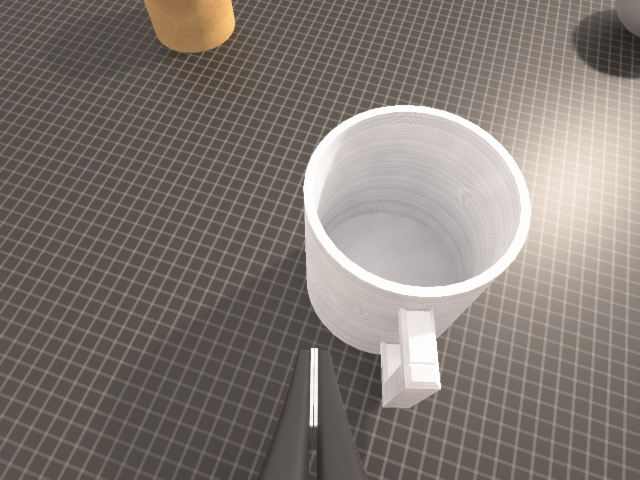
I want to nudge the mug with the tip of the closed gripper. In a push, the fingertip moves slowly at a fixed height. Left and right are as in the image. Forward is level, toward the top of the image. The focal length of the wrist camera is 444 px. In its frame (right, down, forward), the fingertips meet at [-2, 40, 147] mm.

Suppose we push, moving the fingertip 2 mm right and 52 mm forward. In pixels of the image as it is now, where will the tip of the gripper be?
[320, 222]

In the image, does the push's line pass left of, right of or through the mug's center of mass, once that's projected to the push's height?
Left of it

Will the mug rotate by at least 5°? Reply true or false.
true

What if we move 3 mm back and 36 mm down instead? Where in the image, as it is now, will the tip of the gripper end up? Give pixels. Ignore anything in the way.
[313, 385]

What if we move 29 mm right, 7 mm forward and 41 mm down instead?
[383, 362]

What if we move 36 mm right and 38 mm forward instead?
[412, 256]

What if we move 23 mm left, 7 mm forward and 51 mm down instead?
[262, 367]

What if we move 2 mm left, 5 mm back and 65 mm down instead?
[310, 399]

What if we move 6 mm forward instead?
[314, 340]

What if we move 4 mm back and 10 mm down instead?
[313, 378]

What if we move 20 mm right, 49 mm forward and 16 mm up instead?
[370, 207]
